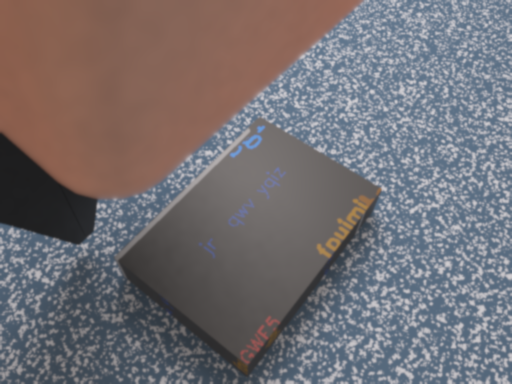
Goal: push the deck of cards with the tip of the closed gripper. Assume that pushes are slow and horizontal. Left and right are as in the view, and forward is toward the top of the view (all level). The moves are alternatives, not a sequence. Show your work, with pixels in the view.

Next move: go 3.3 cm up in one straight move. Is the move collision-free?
Path of the gripper's tip: [81, 235] to [52, 187]
Height above the table: 0.9 cm to 4.1 cm
Nothing is in the way.
Answer: Yes.

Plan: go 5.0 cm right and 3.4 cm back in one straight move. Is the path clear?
Path of the gripper's tip: [81, 235] to [208, 323]
Height above the table: 0.9 cm to 0.9 cm
After 1.8 cm, a finger hits the deck of cards at [130, 242].
Answer: No

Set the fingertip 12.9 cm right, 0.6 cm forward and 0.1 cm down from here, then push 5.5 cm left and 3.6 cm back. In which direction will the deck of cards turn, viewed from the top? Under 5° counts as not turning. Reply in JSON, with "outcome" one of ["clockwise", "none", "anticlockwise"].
Center of mass: [254, 232]
Path: [417, 225] to [277, 314]
Looking along the push, its line passes 3.1 cm left of the center of mass.
Pushing on the left turns it clockwise.
Answer: {"outcome": "clockwise"}

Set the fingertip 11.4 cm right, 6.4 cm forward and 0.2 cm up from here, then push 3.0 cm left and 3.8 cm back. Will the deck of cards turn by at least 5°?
Center of mass: [254, 232]
Path: [362, 108] to [299, 178]
The line of the push goes through the center of mass.
That leaves almost no lever to turn it.
Answer: No.

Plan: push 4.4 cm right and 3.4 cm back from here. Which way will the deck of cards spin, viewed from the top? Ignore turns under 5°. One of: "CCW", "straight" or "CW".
Center of mass: [254, 232]
Path: [81, 235] to [190, 324]
Looking along the push, its line passes 4.2 cm right of the center of mass.
Pushing on the right turns it counterclockwise.
Answer: CCW
